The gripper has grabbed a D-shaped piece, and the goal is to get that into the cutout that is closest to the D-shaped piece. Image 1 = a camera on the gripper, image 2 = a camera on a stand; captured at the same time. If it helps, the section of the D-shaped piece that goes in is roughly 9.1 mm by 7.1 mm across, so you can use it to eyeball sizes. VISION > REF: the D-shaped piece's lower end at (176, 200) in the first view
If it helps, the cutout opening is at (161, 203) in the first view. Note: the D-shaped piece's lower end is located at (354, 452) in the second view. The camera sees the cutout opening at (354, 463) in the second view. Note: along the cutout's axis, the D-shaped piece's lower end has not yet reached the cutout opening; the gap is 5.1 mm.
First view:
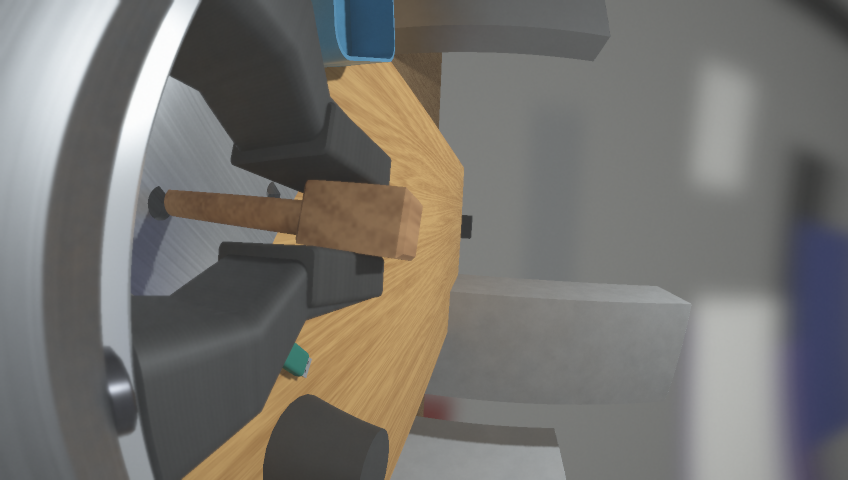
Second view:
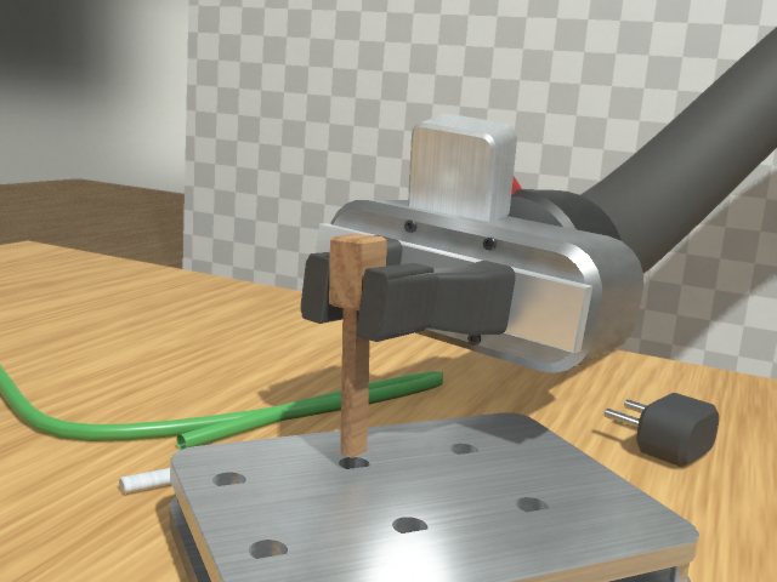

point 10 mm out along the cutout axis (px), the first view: (179, 203)
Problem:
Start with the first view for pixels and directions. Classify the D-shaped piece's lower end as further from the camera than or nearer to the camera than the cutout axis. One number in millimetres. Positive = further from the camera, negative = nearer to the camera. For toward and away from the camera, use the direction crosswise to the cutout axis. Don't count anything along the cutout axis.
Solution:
+2.2
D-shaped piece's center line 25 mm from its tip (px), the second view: (355, 379)
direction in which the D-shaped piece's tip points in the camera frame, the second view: [-0.03, 0.98, 0.19]
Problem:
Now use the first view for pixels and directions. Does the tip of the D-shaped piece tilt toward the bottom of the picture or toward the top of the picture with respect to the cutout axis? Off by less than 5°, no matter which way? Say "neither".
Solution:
neither
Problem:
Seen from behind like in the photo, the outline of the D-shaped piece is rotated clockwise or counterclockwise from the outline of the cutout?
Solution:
counterclockwise
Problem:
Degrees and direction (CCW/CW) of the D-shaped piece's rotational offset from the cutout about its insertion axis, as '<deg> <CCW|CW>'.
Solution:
30 CCW
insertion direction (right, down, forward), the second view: [-0.08, 0.97, 0.22]
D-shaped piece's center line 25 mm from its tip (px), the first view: (231, 206)
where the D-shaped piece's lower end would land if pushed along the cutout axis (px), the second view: (353, 466)
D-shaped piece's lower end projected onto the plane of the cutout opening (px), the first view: (166, 200)
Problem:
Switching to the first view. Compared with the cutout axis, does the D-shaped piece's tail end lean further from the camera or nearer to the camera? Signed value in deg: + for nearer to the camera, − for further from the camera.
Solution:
0
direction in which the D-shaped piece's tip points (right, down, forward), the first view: [-0.97, -0.13, 0.19]
